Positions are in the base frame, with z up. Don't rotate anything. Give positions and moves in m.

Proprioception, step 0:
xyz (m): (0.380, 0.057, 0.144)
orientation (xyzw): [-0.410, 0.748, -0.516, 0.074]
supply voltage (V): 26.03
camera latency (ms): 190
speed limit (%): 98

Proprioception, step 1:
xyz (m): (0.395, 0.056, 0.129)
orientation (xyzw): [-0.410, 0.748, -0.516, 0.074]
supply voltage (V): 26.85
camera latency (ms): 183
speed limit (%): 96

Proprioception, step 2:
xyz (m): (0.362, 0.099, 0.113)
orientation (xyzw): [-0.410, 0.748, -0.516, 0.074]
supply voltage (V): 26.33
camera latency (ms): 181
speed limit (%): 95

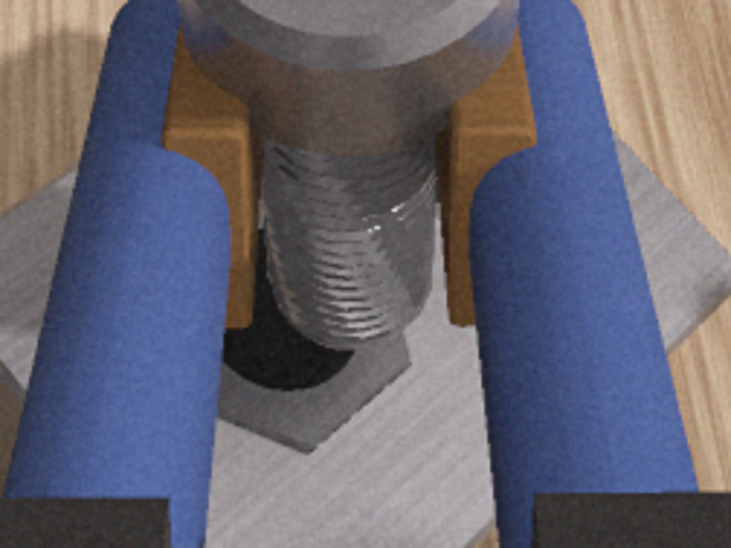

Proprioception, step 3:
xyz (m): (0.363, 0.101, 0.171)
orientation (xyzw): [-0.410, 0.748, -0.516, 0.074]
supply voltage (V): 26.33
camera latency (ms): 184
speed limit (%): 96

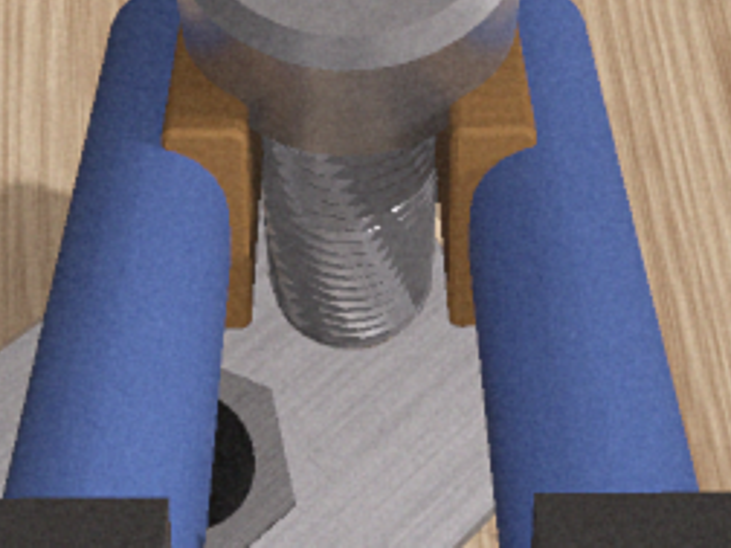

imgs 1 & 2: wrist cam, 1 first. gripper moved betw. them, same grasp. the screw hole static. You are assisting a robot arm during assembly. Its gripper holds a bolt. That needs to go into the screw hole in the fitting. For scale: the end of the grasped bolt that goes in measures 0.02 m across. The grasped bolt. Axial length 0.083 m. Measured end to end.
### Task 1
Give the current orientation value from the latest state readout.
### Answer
[-0.410, 0.748, -0.516, 0.074]
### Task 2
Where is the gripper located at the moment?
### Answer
(0.363, 0.101, 0.171)
